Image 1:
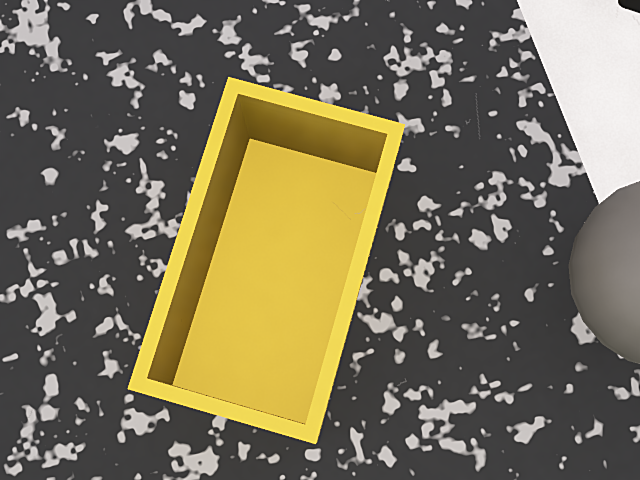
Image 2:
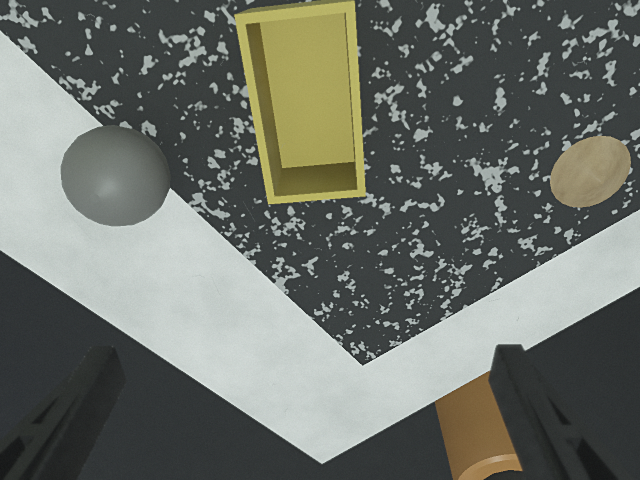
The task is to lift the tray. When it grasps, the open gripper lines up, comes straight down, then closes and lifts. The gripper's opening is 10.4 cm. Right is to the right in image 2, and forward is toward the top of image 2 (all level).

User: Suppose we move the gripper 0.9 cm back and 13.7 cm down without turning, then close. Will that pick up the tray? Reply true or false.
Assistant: true

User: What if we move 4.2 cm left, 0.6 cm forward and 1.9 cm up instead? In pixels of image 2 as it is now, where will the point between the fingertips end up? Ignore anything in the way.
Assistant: (121, 401)
